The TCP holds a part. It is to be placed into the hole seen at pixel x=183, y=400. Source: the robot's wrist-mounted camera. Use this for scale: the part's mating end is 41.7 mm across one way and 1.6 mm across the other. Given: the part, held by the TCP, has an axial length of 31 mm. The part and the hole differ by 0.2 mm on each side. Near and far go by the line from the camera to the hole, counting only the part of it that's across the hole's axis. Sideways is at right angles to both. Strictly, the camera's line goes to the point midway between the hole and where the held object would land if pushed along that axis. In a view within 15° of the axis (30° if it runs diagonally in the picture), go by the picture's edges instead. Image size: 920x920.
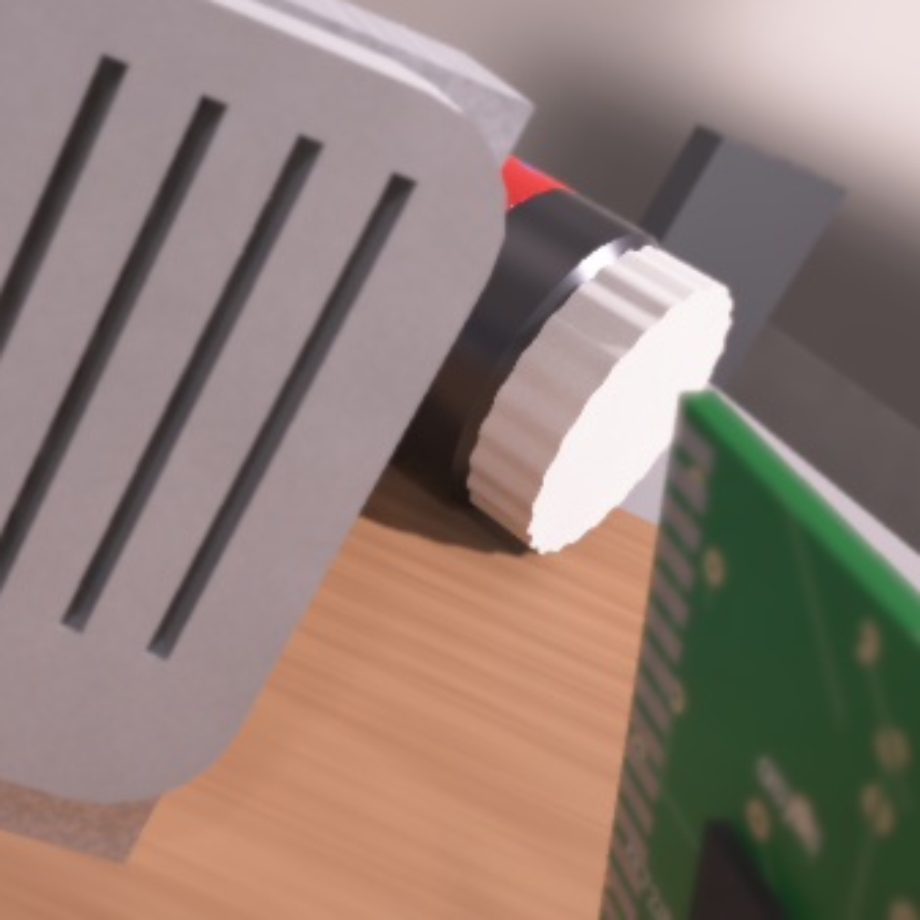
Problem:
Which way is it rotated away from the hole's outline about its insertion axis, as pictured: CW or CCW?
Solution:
CCW
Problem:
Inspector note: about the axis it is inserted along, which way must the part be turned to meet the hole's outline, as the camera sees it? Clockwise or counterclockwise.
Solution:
clockwise
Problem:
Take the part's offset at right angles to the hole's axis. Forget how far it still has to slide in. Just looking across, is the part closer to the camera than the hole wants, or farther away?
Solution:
farther away
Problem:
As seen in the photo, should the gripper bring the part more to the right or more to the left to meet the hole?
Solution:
It should bring it more to the left.
